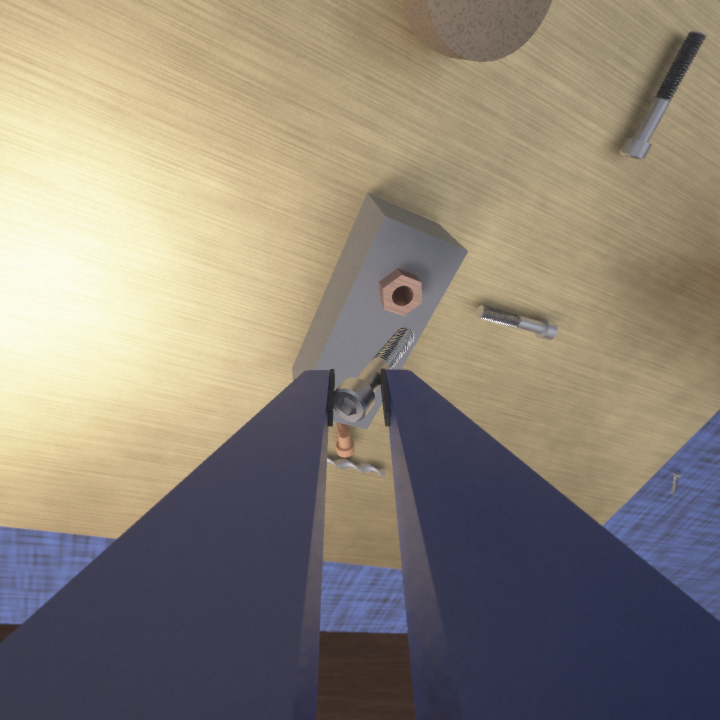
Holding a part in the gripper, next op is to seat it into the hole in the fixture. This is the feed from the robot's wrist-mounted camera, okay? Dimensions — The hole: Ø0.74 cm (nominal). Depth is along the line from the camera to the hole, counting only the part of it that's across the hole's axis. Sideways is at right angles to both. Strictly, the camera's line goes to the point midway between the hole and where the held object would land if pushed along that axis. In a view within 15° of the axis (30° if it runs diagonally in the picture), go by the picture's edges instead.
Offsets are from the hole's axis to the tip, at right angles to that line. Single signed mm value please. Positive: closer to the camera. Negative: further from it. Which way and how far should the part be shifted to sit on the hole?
1.9

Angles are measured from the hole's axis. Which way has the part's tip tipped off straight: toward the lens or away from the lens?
Away from the lens, by 20°.

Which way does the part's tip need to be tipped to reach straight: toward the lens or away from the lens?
Toward the lens, by 20°.

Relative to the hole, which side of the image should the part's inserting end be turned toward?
Left
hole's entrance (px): (402, 295)
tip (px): (405, 335)
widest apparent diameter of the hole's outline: 22 px
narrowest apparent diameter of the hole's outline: 19 px
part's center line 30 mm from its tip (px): (364, 386)
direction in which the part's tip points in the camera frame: [0.42, -0.46, 0.78]
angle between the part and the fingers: 27°
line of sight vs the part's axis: 33°
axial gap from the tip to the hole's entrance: 18.9 mm
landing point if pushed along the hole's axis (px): (391, 307)
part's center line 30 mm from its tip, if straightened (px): (435, 395)
